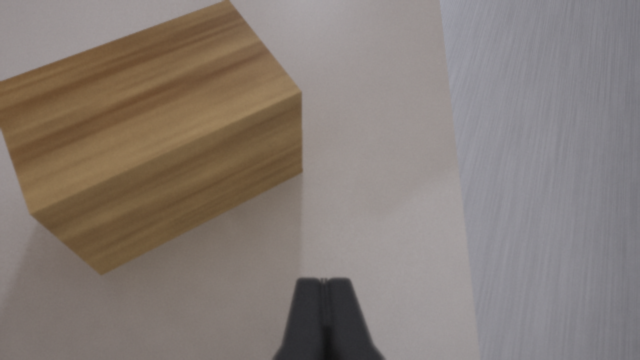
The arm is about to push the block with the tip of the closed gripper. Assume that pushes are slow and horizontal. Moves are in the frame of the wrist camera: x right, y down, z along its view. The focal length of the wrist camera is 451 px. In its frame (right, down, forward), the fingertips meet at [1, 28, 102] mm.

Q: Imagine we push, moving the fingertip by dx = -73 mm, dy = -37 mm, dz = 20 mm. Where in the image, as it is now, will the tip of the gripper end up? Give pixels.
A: [53, 147]

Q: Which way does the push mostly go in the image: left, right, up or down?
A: left

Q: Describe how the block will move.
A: It slides, and turns clockwise by about 40° (seen from above).
